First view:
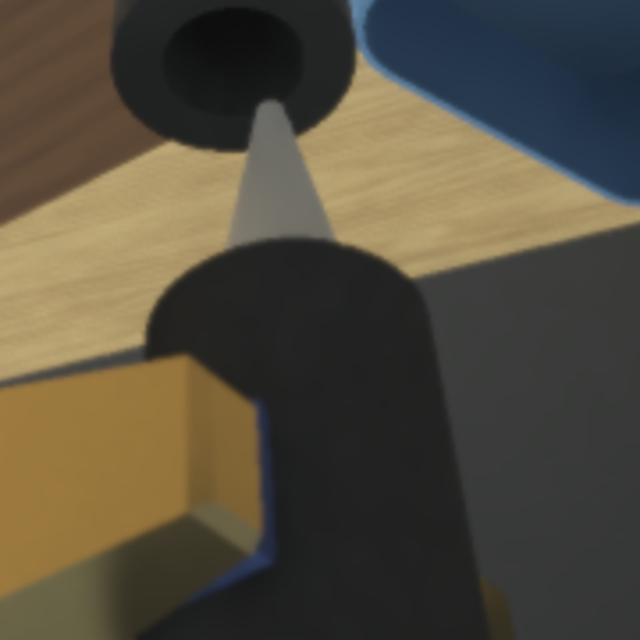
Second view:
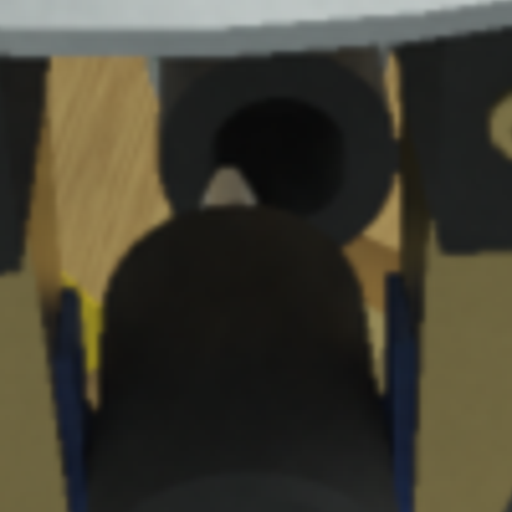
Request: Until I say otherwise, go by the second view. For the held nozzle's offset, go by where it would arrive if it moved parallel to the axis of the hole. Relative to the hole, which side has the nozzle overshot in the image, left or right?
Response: Left
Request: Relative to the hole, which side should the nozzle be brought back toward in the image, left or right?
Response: Right
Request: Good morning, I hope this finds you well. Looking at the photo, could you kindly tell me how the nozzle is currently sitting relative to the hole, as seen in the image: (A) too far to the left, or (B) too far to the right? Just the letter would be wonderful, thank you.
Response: A
